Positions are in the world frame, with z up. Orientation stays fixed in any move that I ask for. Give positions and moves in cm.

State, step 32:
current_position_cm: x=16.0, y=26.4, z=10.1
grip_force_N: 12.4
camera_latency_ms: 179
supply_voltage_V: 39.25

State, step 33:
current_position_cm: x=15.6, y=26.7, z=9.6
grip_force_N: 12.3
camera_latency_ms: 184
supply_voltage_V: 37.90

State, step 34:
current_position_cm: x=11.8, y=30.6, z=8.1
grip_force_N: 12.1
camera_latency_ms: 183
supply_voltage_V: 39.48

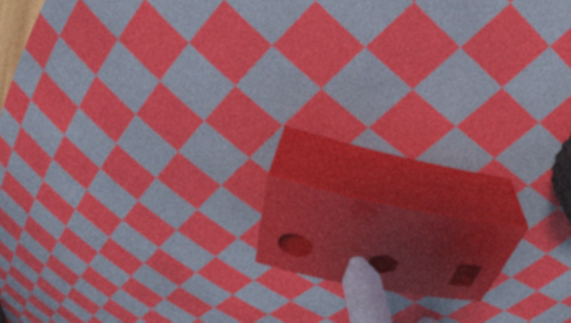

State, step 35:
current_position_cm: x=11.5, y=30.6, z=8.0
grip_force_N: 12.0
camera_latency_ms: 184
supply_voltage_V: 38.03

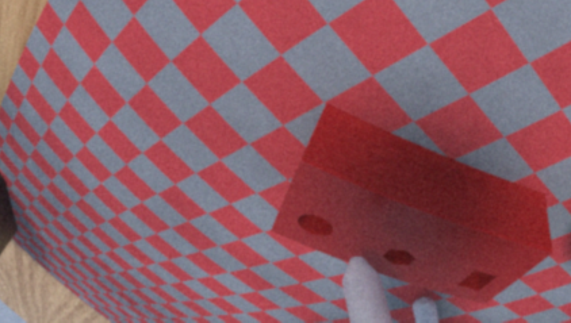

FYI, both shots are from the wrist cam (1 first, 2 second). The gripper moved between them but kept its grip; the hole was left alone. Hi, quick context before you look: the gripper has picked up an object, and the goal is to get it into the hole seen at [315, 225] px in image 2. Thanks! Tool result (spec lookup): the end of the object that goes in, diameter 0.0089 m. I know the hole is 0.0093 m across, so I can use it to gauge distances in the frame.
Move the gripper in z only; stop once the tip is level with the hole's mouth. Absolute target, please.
x=11.5, y=30.6, z=7.1

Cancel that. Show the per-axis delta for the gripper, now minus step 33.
x=-4.1, y=3.9, z=-1.6
